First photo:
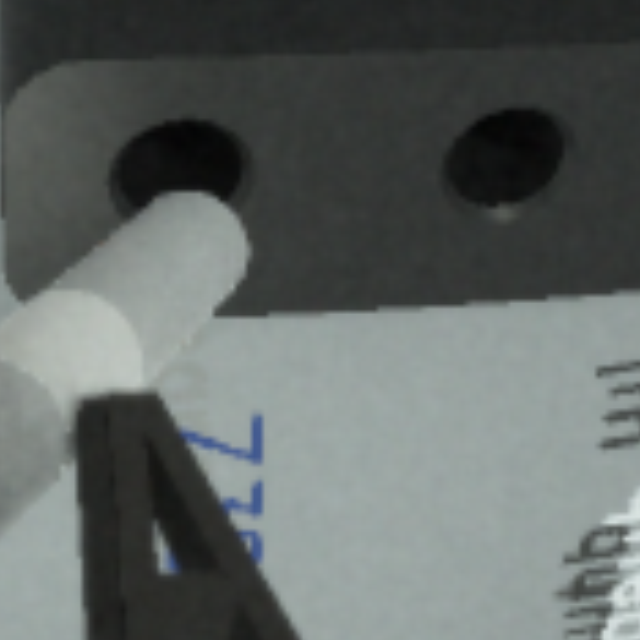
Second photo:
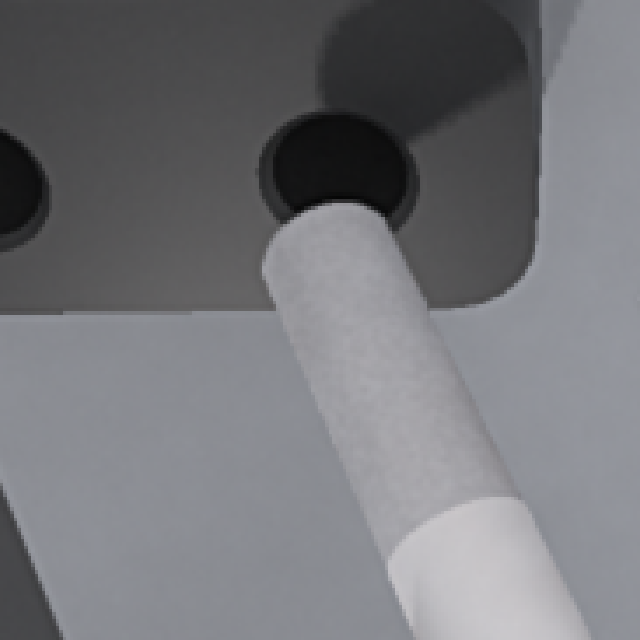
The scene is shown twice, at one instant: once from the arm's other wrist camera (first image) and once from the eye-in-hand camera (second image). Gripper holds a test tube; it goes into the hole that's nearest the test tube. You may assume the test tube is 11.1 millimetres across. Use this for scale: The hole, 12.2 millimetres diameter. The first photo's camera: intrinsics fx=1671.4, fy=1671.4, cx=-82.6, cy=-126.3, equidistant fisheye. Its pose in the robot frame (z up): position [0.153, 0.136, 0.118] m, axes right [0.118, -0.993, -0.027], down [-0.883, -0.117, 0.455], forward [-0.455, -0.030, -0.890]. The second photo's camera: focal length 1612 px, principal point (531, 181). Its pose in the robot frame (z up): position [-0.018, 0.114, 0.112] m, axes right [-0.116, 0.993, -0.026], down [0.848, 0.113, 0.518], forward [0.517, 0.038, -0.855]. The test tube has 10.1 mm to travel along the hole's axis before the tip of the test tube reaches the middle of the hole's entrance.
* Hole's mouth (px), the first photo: (181, 178)
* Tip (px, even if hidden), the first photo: (193, 244)
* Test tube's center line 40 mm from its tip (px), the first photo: (18, 408)
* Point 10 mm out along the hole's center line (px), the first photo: (192, 244)
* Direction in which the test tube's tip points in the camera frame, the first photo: [0.45, -0.09, 0.89]
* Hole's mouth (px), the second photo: (338, 181)
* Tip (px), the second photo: (322, 243)
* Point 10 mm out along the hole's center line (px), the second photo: (323, 243)
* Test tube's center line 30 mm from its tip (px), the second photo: (461, 546)
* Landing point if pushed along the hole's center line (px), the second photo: (338, 181)
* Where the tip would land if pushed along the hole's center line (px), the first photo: (182, 178)

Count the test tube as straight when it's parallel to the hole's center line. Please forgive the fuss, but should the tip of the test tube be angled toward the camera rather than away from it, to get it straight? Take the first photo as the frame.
Yes

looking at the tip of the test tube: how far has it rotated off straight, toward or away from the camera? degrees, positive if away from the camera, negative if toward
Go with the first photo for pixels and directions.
+26°
